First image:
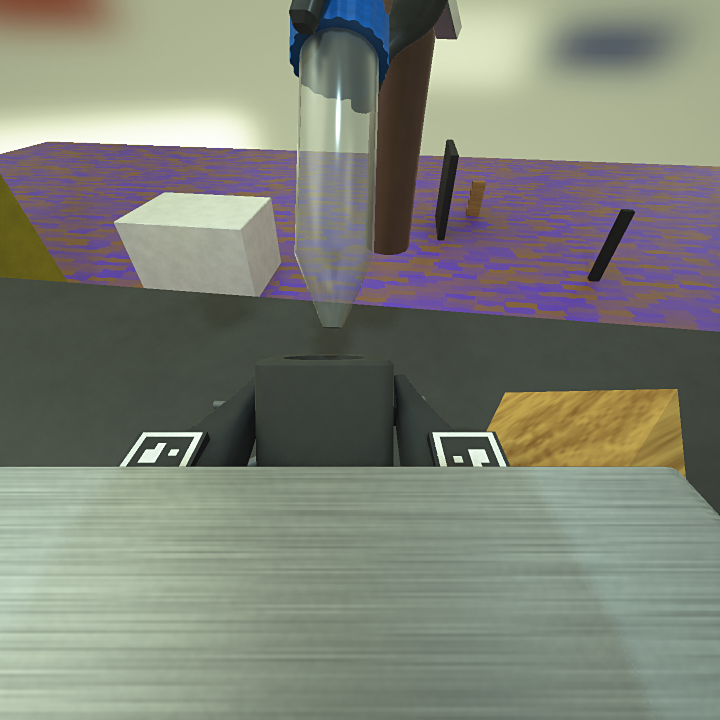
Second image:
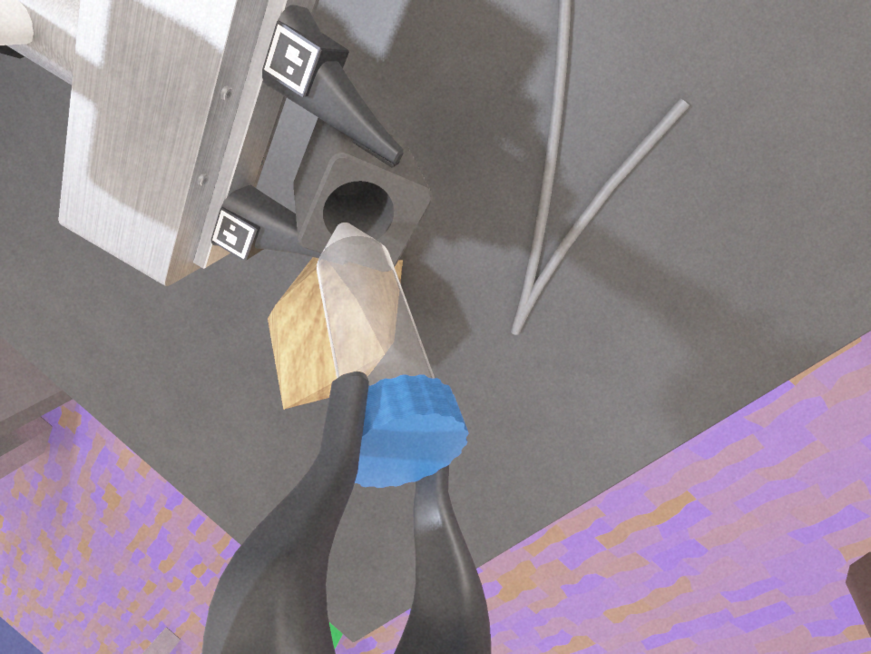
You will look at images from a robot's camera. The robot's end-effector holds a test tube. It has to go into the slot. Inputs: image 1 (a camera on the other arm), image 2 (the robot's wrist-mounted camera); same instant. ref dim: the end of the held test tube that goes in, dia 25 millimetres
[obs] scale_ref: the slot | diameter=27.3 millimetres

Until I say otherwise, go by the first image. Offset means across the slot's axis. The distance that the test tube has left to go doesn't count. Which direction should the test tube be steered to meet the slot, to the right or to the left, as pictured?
It should be steered to the left.
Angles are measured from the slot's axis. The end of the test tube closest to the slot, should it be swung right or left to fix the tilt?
It should be swung right.
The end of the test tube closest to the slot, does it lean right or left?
It leans left.
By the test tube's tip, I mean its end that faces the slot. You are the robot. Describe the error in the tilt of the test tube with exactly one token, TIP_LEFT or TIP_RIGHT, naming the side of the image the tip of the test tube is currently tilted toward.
TIP_LEFT
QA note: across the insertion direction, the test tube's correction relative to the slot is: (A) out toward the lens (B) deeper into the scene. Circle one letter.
B
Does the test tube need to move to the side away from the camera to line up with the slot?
Yes
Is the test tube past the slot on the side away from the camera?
No
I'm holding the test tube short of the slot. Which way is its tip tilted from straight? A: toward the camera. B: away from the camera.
A
